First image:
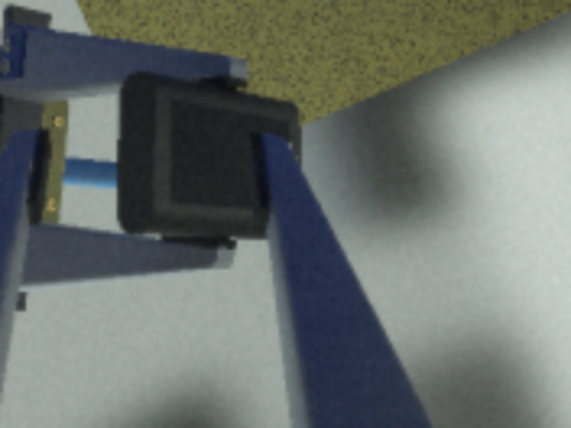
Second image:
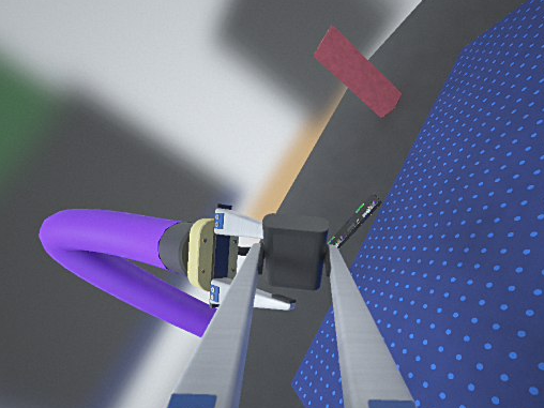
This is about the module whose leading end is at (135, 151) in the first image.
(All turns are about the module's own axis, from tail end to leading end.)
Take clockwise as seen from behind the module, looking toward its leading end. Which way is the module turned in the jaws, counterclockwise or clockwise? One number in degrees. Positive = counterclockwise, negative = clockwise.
-6.3
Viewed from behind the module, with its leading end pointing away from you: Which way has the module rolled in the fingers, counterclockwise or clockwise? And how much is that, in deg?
clockwise, 6.3°
